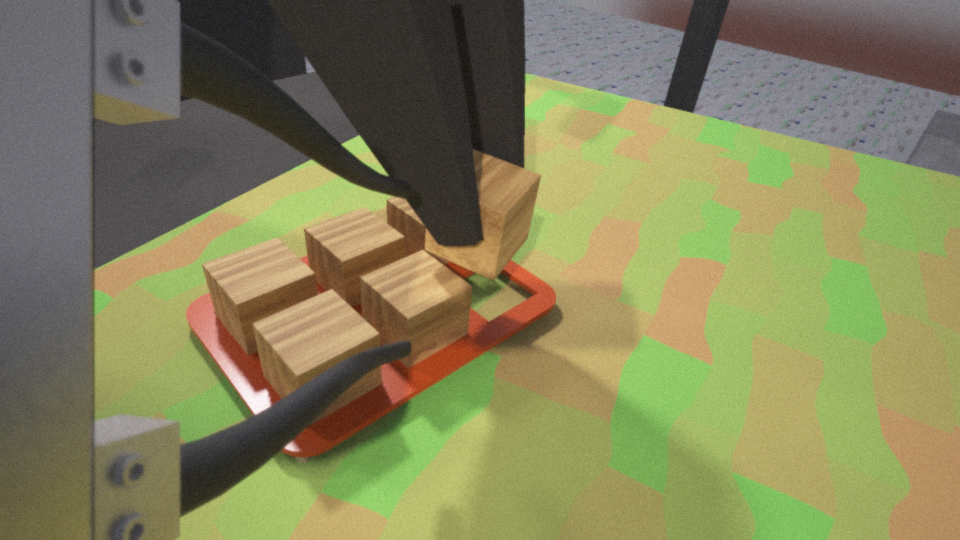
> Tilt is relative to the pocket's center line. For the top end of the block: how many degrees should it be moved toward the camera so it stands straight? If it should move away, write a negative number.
-5.0°

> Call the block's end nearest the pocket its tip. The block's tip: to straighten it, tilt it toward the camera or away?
Toward, by 5.0°.

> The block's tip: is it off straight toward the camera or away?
Away, by 5.0°.

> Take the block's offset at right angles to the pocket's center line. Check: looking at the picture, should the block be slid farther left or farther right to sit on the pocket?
Farther right

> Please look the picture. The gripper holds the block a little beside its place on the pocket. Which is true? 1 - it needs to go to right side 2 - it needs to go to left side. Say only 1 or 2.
1

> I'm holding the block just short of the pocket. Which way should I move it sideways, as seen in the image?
Right.

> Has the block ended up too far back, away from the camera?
No

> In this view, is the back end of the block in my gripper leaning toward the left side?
No

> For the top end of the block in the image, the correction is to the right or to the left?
left

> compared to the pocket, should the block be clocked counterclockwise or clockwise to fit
clockwise

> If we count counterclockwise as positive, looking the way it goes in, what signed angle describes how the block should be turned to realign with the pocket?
-18.9°

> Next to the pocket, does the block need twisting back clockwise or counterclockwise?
clockwise
